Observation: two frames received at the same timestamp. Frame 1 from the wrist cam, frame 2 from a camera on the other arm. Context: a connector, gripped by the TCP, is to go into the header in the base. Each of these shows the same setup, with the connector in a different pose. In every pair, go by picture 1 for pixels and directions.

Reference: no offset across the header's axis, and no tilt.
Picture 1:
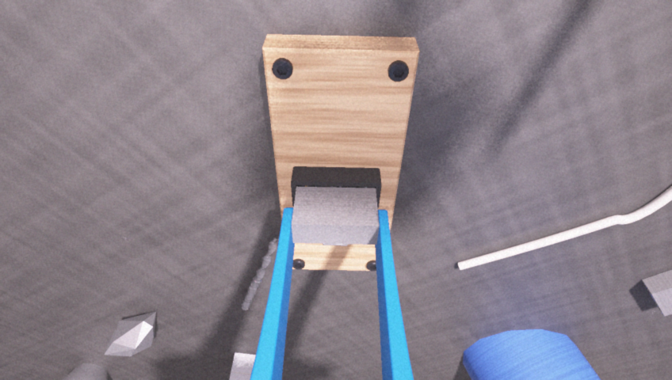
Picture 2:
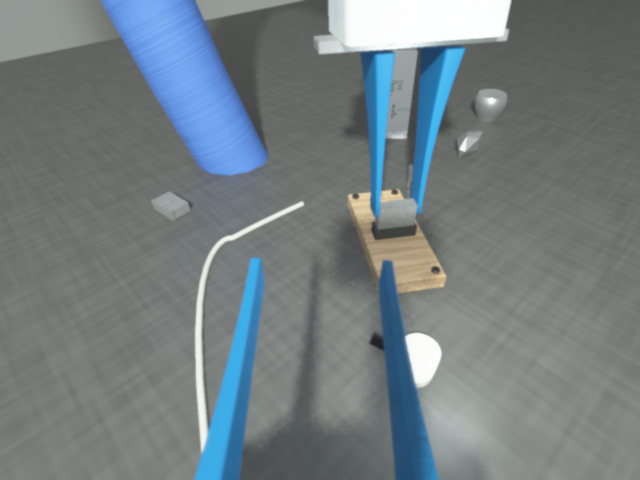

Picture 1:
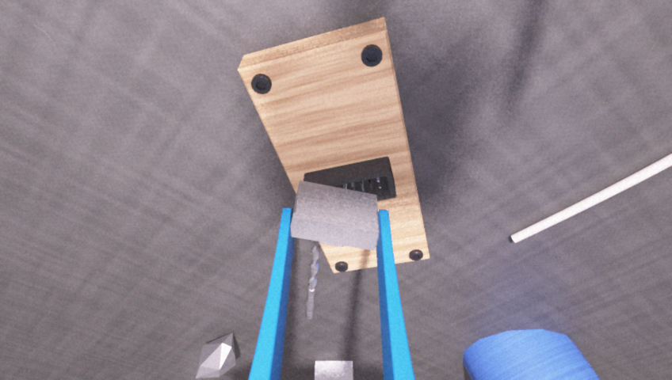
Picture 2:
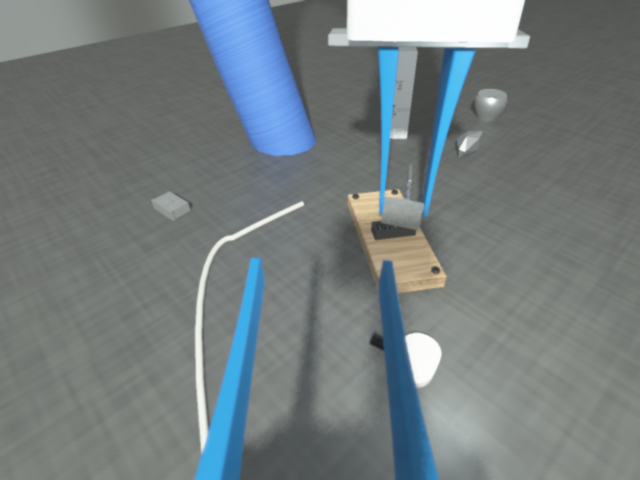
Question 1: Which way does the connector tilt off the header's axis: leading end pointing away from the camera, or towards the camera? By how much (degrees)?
0°
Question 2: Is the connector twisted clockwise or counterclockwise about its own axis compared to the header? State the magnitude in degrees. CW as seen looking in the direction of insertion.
Clockwise, 29°
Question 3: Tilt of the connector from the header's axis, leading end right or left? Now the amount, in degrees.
0°
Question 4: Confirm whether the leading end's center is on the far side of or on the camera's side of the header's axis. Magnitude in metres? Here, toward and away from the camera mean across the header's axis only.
Far side, 0.0012 m
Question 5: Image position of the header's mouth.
[349, 193]
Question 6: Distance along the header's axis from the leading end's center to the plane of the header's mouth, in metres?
0.0002 m

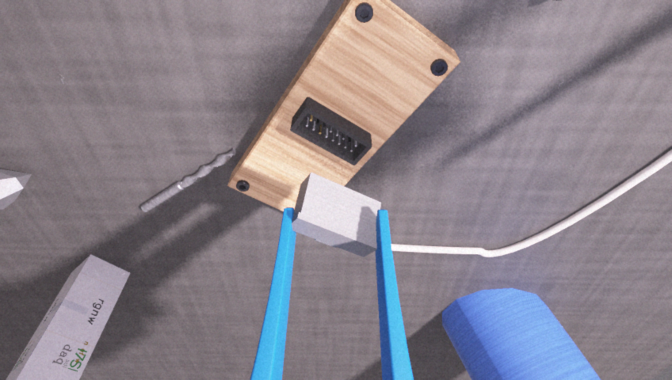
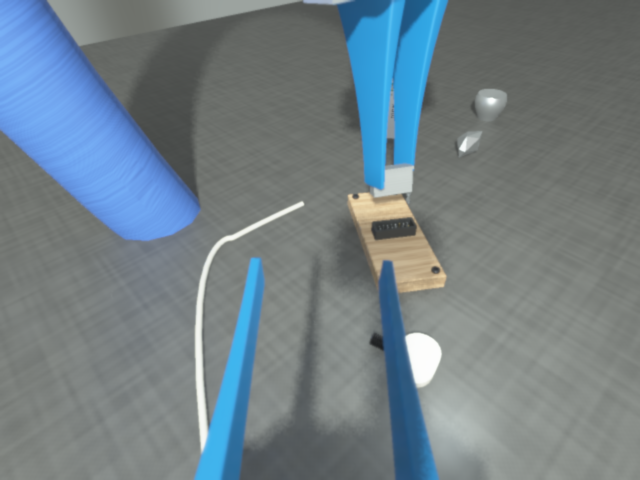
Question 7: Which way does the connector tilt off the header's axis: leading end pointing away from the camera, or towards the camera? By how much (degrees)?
Towards, 14°
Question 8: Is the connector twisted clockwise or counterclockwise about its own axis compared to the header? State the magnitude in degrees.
Counterclockwise, 5°
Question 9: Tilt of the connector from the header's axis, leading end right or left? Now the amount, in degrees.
Right, 8°
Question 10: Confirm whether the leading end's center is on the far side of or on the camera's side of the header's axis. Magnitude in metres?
Far side, 0.0031 m
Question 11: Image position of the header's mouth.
[331, 138]
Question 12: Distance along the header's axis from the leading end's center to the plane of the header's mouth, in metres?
0.0276 m

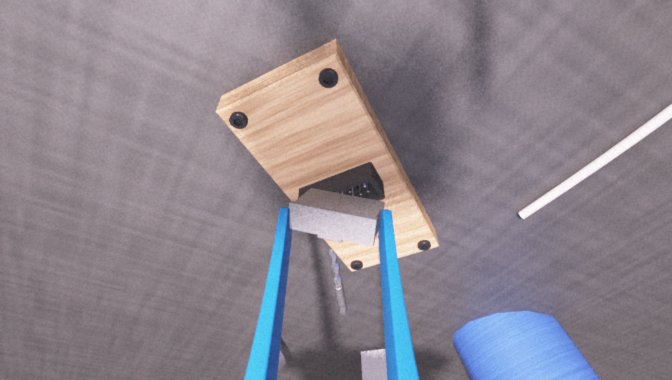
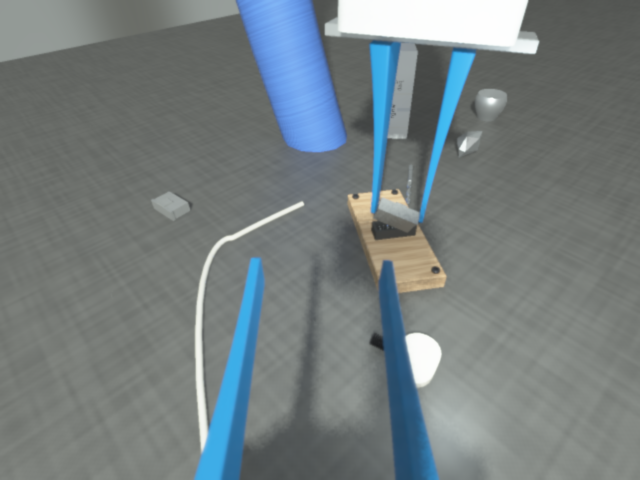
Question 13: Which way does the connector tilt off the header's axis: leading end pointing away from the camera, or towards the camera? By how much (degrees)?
Away, 27°
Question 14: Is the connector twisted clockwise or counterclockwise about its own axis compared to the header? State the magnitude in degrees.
Clockwise, 28°
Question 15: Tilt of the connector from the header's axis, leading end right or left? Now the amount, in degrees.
Right, 17°
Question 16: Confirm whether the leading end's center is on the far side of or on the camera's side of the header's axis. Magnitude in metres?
Camera's side, 0.0038 m
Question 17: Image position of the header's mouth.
[340, 201]
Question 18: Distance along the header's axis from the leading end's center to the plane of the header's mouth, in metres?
0.0060 m
